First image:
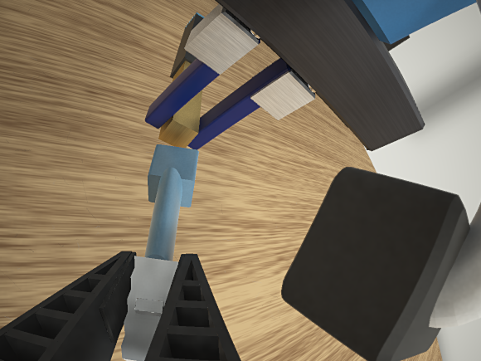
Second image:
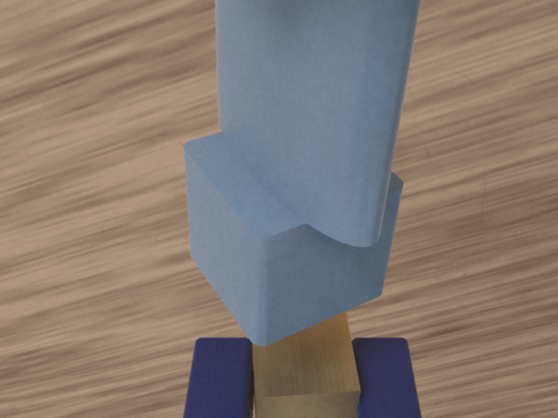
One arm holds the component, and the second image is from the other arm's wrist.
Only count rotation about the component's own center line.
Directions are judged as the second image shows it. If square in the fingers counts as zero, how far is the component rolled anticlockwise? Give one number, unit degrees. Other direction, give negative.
-13
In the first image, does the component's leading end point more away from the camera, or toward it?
Away
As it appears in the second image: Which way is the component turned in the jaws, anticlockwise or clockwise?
Clockwise
